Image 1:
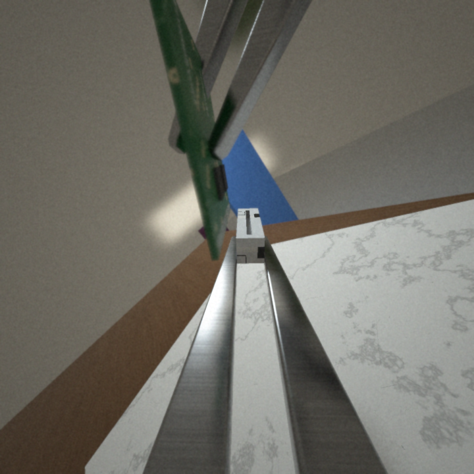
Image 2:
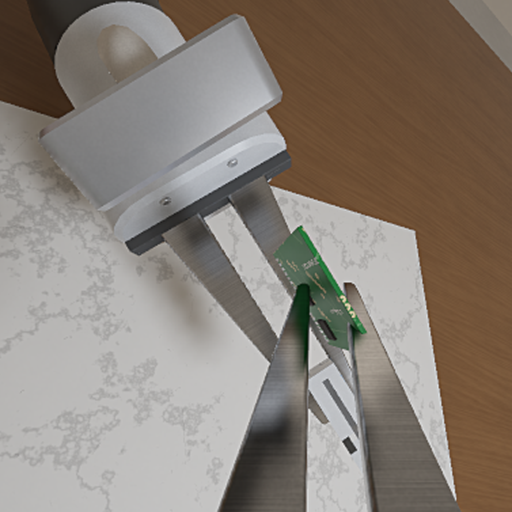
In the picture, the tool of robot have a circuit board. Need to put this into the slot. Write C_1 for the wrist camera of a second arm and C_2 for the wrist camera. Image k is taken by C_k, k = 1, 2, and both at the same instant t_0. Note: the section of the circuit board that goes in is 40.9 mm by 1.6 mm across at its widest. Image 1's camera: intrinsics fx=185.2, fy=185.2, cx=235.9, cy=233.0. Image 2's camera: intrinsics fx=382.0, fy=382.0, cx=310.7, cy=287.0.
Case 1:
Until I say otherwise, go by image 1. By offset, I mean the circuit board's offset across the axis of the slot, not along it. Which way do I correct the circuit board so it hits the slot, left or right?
right

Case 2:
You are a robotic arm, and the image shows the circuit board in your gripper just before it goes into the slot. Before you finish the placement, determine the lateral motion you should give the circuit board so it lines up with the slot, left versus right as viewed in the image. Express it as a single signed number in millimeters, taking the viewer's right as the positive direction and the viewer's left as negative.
+10.5 mm

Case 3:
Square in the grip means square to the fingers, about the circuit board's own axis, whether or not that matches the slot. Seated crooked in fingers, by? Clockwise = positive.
-32°

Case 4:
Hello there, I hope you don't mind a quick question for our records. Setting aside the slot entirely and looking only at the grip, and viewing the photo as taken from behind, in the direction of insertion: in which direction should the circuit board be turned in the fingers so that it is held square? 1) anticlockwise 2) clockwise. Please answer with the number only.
2

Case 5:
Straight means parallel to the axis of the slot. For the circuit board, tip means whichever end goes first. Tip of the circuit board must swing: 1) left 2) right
1

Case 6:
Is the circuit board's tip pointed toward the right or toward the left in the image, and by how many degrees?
Toward the right, 7°

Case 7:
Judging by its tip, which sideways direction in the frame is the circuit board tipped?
Right

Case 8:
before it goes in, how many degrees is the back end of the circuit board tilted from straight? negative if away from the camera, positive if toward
-3°

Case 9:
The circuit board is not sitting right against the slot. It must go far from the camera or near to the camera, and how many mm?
Far from the camera, by 57.0 mm.

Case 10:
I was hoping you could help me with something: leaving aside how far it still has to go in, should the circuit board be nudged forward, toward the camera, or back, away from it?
back

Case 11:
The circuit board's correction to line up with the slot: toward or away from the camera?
Away
